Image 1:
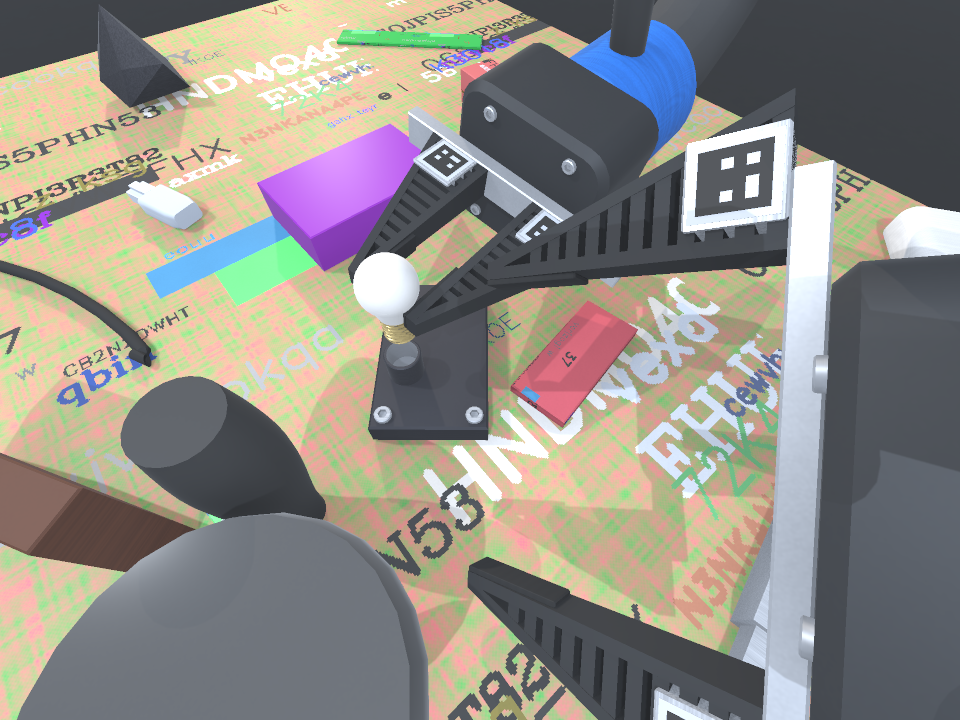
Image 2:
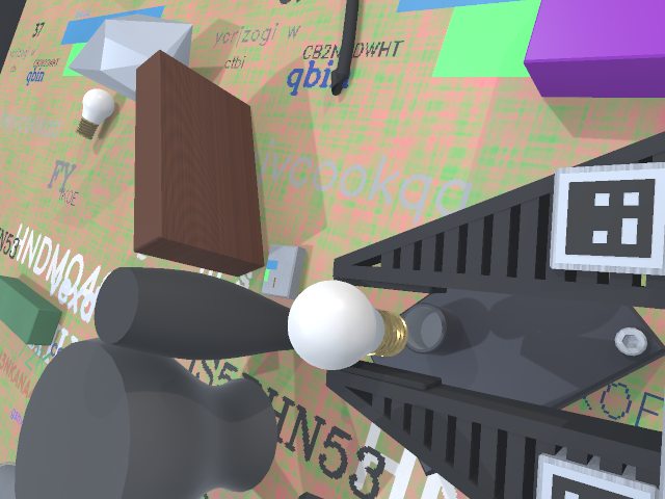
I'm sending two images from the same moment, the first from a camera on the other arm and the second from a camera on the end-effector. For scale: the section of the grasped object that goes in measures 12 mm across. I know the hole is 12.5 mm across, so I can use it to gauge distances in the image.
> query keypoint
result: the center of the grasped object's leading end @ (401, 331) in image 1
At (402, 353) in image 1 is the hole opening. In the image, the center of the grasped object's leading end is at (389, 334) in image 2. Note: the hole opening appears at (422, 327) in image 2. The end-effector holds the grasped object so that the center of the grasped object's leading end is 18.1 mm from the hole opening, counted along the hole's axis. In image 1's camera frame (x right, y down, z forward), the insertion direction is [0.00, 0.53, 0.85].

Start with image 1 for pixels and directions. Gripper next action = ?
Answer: Shift the grasped object 0.002 m left and 0.003 m away from the camera. Then guide it straight in.

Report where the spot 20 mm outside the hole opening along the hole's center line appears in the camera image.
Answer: (393, 322)

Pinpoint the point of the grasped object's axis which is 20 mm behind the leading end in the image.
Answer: (390, 295)

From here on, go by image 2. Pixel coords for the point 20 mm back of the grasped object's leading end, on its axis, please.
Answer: (344, 326)

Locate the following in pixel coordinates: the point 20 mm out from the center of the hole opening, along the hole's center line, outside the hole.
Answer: (388, 320)

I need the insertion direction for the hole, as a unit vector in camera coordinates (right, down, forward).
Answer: [0.58, 0.22, 0.78]

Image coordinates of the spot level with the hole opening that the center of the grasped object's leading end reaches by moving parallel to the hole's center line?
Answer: (419, 339)

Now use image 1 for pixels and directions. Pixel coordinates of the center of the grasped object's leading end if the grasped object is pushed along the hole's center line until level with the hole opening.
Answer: (408, 358)

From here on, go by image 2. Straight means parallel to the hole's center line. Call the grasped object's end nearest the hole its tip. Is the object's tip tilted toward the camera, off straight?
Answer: Yes.
